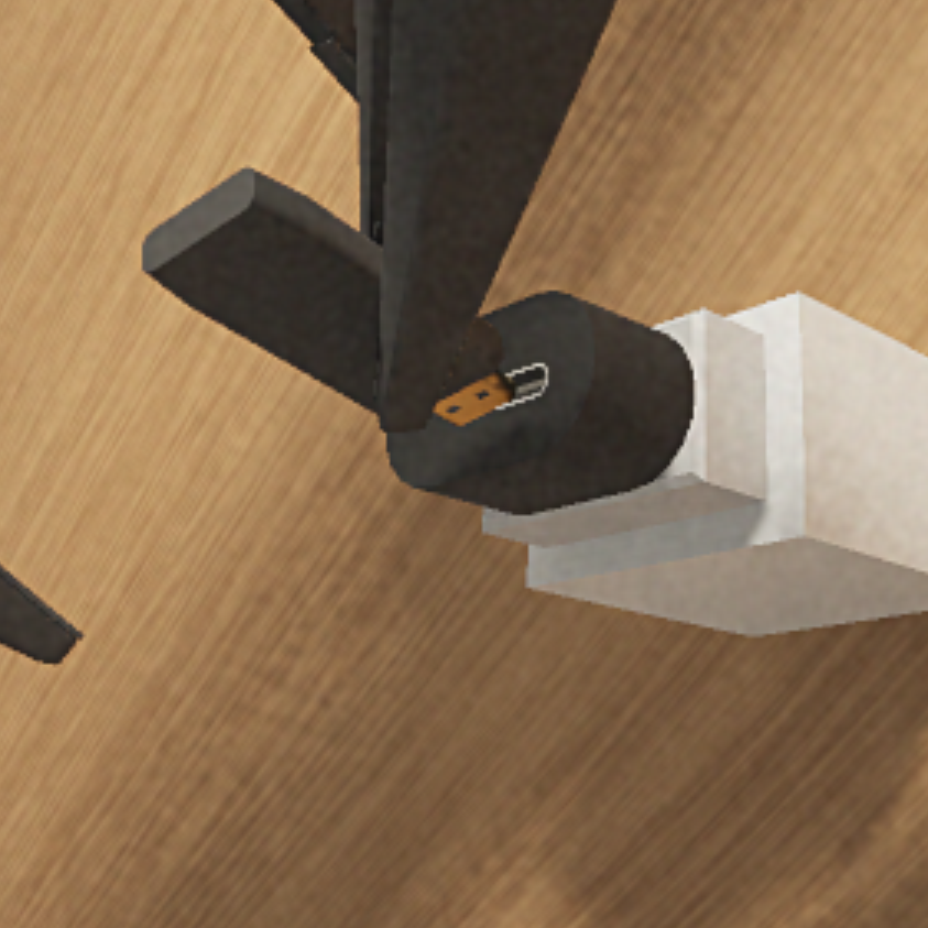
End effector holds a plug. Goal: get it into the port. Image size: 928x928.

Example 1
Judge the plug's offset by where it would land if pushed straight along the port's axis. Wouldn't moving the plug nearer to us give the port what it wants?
No
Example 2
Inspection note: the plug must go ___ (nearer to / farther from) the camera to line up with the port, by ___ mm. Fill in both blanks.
Farther from, 1 mm
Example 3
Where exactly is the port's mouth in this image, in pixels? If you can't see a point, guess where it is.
(517, 386)
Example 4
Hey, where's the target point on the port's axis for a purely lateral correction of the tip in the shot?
(486, 375)
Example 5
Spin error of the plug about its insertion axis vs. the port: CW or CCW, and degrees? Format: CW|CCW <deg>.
CCW 17
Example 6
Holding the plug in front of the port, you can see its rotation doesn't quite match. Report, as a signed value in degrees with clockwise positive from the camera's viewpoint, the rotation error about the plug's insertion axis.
-17 degrees
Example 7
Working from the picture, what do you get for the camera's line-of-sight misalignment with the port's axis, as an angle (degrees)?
51°
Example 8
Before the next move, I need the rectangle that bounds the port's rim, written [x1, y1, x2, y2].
[490, 366, 546, 406]
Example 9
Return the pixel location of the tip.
(485, 403)
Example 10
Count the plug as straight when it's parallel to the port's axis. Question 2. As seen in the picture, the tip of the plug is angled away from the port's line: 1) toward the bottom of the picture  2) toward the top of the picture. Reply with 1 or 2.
1
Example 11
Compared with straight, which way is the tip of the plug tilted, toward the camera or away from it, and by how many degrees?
Away from the camera, 10°
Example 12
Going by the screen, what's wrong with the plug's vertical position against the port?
It's low
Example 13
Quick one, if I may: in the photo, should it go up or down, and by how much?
Up, 3 mm
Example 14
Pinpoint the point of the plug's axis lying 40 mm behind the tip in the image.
(205, 226)
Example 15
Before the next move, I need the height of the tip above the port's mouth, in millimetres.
4 mm
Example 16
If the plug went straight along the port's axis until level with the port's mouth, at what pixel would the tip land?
(517, 414)
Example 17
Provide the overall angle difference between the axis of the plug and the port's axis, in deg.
14°
